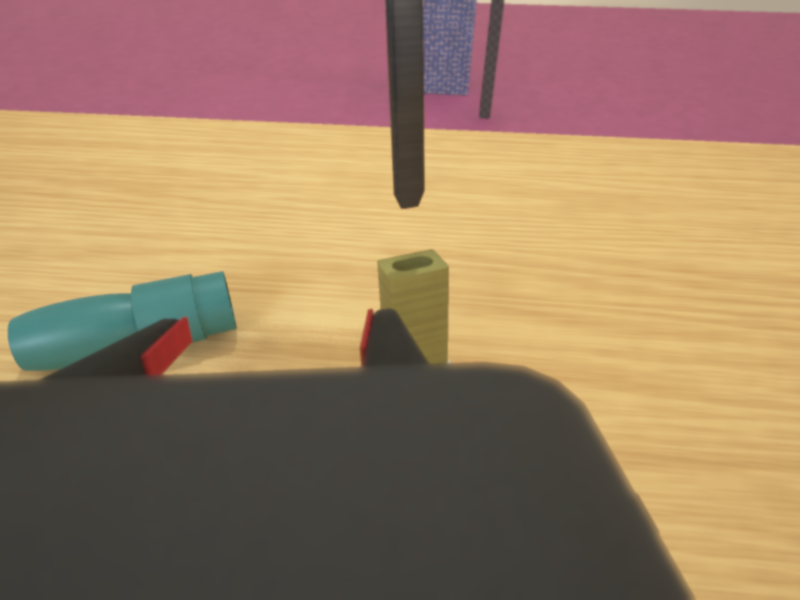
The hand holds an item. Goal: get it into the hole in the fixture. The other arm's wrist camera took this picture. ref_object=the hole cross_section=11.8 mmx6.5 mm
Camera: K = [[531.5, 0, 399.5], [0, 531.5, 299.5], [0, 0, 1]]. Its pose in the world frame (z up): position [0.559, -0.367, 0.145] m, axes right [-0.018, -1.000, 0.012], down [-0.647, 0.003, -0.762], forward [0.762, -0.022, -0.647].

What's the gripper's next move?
It's lined up and straight, so guide it straight in.

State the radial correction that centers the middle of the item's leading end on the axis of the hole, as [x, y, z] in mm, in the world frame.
[0.1, -0.4, 0.0]

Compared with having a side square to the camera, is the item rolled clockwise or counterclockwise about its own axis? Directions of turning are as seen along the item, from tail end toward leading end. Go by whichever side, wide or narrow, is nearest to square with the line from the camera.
Counterclockwise

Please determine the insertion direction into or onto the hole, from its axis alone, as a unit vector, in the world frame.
[-0.14, -0.05, -0.99]

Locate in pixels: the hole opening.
x=412, y=263

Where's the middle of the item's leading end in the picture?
x=409, y=206

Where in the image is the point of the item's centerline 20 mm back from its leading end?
x=407, y=128

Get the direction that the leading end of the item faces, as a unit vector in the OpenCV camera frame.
[0.03, 0.84, 0.54]

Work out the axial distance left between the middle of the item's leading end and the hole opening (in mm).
16.8

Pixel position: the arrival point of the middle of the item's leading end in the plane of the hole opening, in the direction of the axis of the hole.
x=411, y=263

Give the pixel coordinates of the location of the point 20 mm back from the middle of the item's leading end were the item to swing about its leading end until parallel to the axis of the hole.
x=407, y=128
